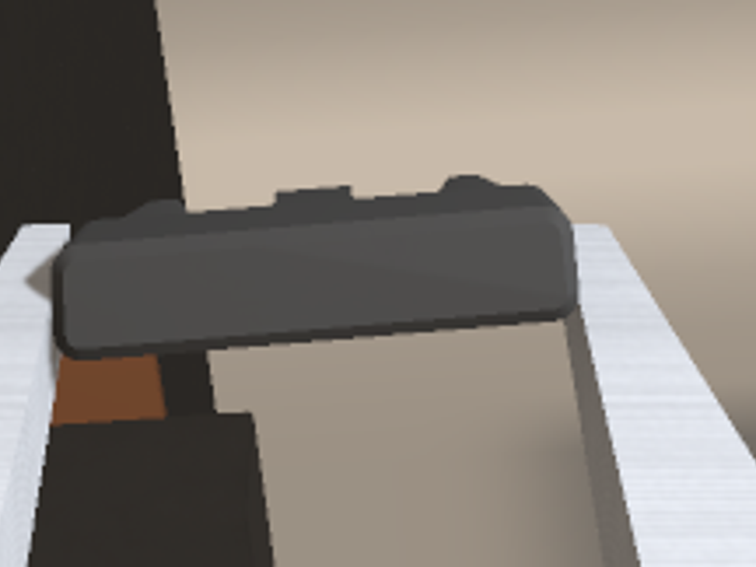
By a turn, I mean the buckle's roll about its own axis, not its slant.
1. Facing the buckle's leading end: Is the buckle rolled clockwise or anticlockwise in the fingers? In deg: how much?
5 degrees clockwise

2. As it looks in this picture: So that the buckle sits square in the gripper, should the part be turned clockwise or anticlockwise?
Clockwise

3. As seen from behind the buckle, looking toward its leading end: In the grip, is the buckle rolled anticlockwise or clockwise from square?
Anticlockwise
